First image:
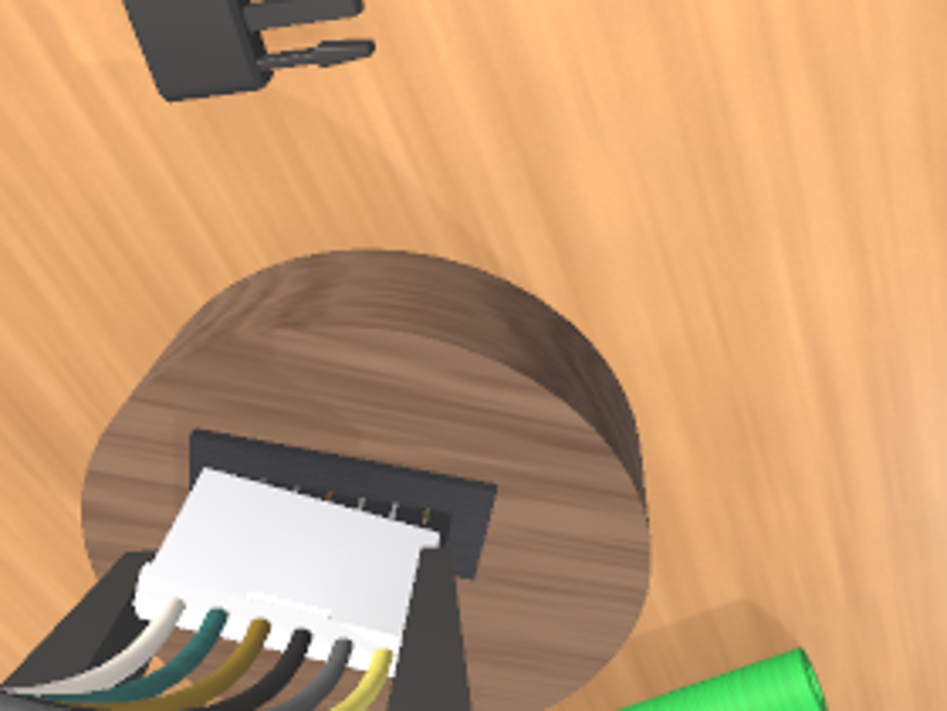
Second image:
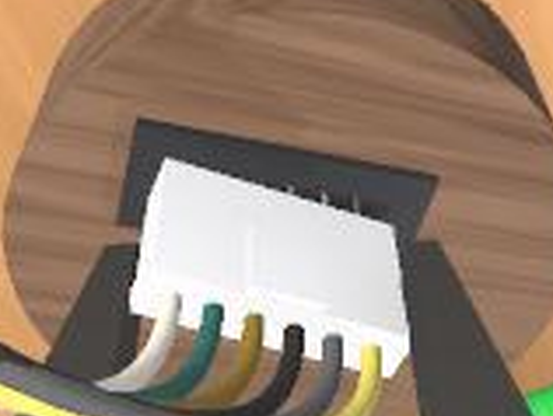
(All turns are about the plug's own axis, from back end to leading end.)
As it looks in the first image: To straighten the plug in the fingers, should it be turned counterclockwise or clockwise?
Counterclockwise

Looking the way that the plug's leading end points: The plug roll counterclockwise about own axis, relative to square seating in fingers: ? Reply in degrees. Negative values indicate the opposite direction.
-22

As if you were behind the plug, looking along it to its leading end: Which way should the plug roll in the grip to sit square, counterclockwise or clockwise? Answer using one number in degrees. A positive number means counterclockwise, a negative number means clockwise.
22

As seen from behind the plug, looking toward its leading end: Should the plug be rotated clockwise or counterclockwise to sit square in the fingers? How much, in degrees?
Counterclockwise, 22°

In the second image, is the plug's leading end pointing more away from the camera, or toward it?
Away
